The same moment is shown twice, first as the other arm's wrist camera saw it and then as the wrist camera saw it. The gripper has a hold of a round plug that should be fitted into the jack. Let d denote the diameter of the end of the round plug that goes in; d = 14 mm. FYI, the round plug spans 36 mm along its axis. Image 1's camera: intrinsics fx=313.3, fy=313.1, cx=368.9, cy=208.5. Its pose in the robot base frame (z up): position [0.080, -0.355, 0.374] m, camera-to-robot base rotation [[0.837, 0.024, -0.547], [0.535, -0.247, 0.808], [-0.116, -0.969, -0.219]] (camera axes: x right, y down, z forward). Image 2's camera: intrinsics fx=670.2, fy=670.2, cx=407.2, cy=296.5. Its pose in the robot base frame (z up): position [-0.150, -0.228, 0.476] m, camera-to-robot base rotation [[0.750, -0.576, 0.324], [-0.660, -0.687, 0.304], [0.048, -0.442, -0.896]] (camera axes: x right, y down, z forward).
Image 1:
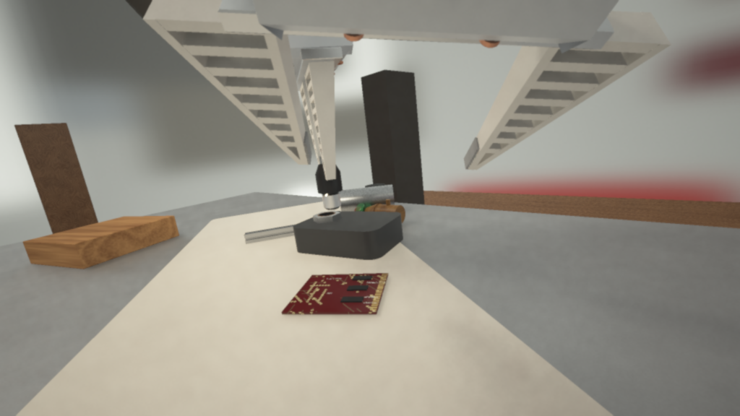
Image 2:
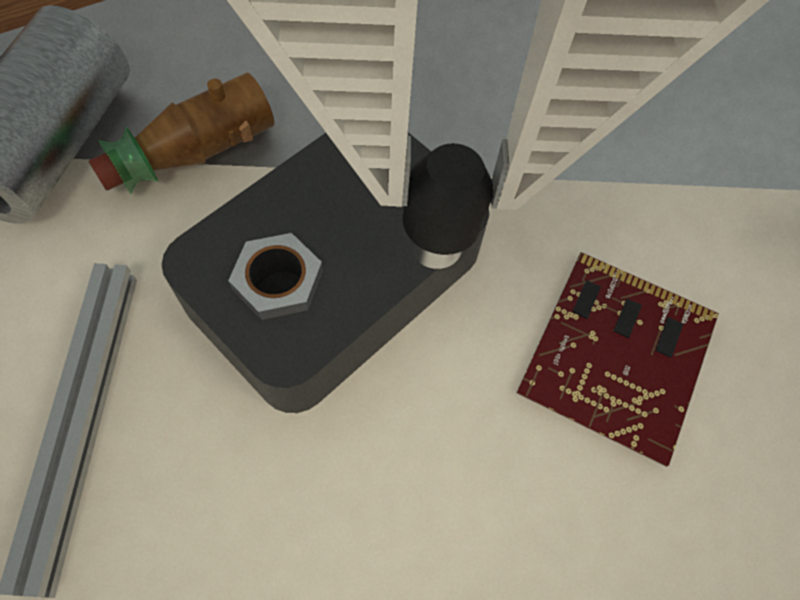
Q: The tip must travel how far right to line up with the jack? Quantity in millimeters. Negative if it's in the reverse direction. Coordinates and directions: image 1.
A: -5.9
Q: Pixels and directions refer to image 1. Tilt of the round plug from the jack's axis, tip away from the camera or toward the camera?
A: away
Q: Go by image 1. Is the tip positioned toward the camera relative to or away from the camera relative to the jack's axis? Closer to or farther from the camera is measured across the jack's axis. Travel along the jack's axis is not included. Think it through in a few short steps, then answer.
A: Image 1: tip at (332, 208), jack at (326, 214)
Image 2: tip at (434, 249), jack at (275, 271)
Let g be the gap along the axis, d the offset away from image 1's camera, and s the offset to the right in image 1
s ≈ 5.9 mm
In image 1 it looks 3.7 mm out along the axis: 0.98 g + 0.22 d = 3.7
In image 2 it looks 41.4 mm across the axis (right is positive): -0.9 d + 0.43 s = 41.4
Solving: g = 13.5 mm, d = -43.2 mm
Answer: toward
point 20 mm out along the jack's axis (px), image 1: (323, 193)
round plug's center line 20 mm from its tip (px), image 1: (329, 183)
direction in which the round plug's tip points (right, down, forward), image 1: [0.10, 0.96, 0.26]
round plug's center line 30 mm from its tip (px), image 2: (452, 181)
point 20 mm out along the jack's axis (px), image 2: (265, 233)
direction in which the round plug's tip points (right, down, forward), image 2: [-0.09, 0.44, 0.89]
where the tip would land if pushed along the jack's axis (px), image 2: (430, 273)
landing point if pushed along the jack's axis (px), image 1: (335, 224)
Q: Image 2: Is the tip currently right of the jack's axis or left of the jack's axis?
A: right
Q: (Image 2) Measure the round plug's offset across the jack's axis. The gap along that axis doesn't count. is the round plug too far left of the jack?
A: no
